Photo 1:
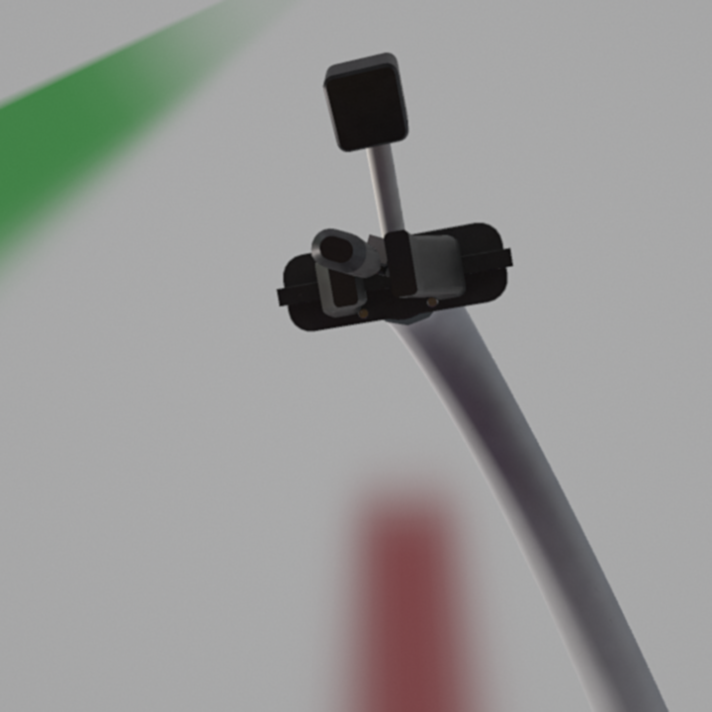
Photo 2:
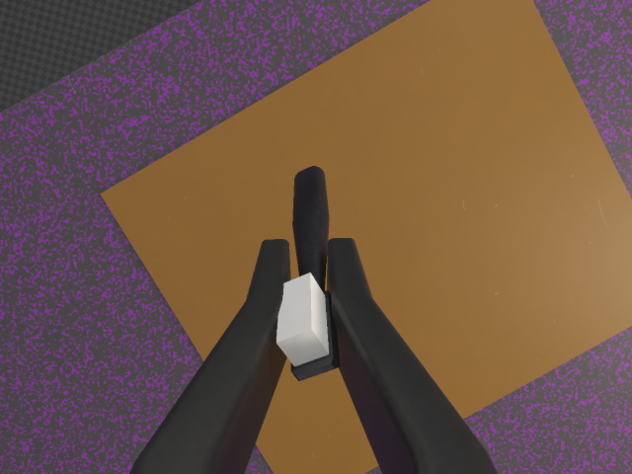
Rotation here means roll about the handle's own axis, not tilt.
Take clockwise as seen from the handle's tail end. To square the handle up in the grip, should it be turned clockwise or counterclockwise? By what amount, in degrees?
clockwise, 26°
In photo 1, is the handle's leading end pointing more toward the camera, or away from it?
toward
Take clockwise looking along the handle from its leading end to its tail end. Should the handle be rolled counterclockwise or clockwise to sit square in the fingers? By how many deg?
counterclockwise, 26°
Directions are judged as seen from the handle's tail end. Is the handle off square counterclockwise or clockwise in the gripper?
counterclockwise
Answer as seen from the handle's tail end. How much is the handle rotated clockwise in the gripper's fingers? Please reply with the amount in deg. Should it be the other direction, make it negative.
-26
